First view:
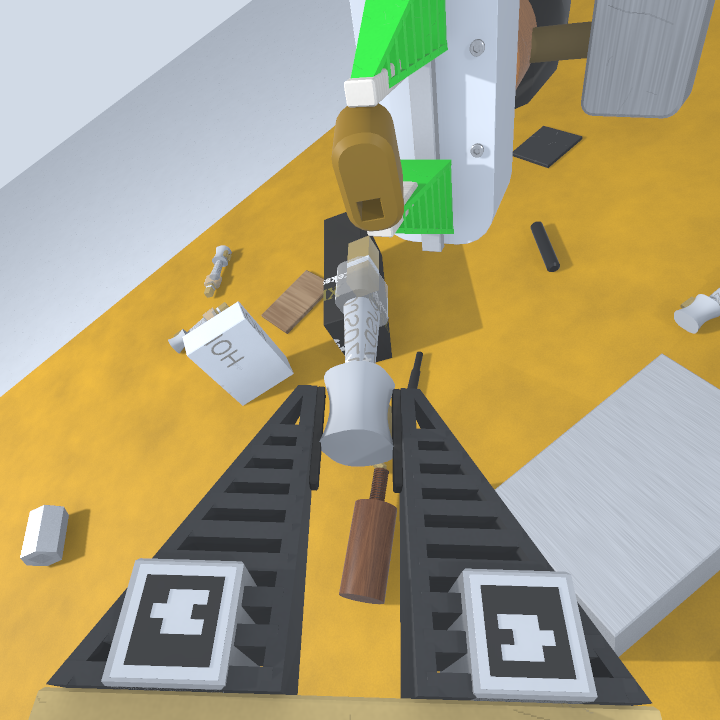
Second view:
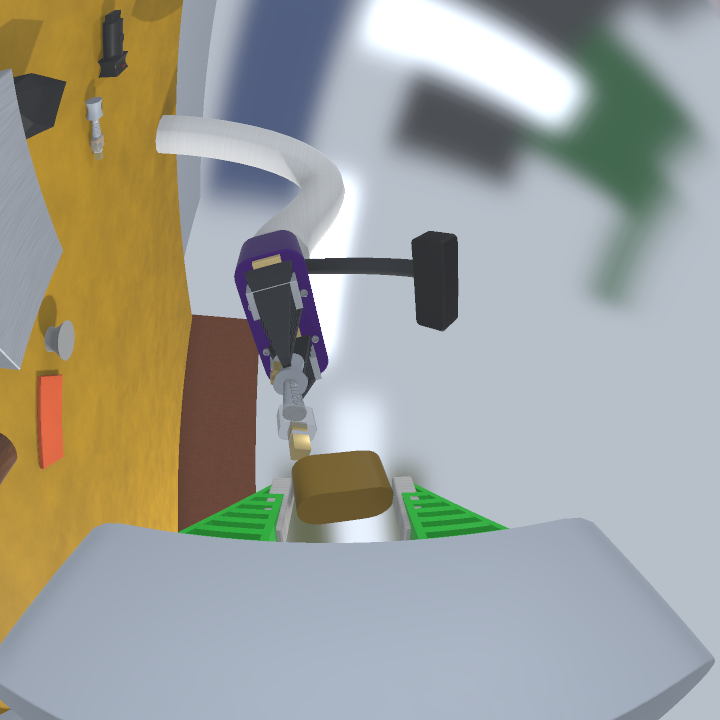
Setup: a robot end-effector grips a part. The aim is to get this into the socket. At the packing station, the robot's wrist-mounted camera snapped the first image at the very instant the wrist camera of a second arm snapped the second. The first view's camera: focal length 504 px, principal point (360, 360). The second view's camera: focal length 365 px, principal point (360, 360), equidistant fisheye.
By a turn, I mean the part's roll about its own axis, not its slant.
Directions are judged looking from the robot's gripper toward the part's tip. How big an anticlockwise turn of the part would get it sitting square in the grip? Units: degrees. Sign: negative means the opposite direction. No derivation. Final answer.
-28.7
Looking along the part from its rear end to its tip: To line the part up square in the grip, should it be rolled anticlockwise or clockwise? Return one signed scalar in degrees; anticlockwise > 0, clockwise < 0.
-28.7
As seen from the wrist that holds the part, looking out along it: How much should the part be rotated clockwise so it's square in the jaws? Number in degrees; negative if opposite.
28.7
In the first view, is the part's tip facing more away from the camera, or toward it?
away
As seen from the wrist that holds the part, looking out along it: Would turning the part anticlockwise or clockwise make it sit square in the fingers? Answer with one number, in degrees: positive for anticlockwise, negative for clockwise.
-28.7
